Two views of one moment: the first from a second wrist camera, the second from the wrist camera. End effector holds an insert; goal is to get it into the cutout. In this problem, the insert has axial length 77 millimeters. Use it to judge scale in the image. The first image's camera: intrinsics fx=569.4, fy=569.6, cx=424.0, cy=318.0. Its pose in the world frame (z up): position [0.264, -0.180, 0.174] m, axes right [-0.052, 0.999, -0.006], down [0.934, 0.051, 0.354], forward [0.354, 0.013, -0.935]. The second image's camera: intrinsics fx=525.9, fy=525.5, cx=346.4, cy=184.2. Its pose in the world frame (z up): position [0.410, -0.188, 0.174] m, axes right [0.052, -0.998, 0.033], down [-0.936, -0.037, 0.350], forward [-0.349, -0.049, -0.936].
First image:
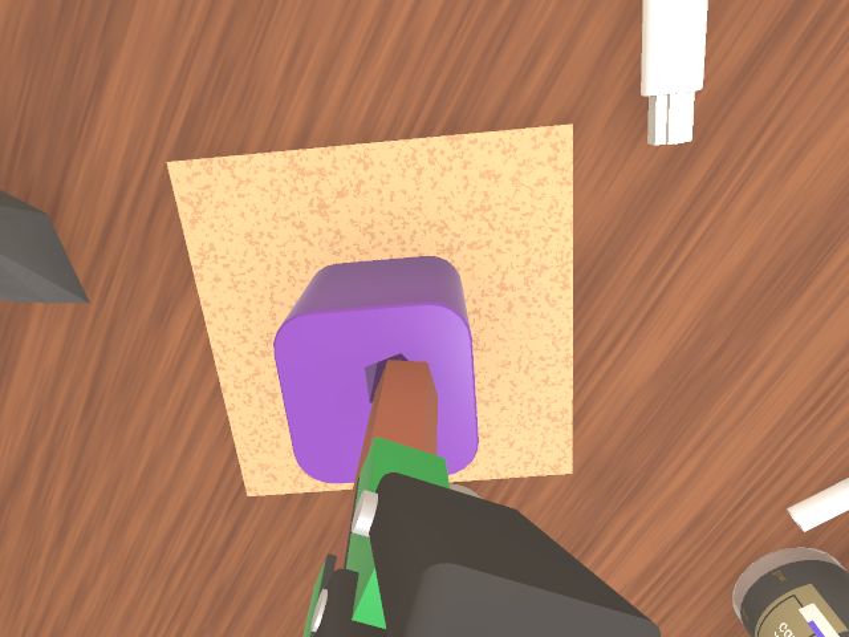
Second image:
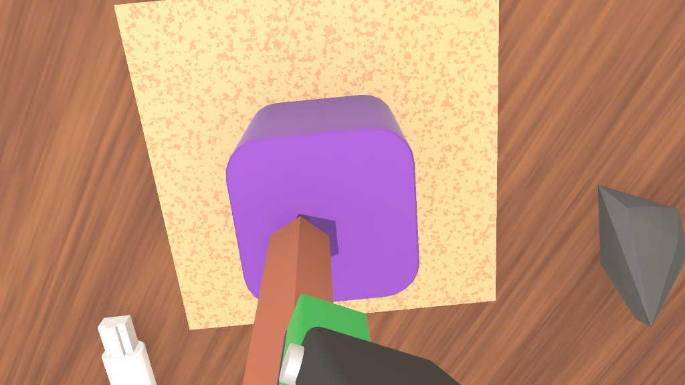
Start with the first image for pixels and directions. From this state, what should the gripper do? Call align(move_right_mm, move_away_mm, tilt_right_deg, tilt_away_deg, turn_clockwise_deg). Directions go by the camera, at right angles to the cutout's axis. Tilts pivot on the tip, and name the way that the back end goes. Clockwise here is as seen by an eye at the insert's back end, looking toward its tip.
align(-3.6, 0.8, 1, 0, -26)
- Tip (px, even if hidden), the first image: (406, 384)
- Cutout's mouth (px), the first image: (394, 383)
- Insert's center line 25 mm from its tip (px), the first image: (400, 433)
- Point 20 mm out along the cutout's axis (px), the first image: (389, 420)
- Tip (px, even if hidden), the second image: (299, 243)
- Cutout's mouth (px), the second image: (311, 239)
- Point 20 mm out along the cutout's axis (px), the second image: (309, 273)
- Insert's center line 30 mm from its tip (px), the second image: (296, 298)
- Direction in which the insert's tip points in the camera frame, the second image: [-0.06, -0.35, 0.94]
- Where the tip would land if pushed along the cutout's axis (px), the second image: (300, 241)
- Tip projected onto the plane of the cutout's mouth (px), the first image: (407, 381)
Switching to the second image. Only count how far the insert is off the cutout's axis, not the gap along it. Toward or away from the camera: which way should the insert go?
Toward the camera
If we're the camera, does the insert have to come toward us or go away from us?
toward us
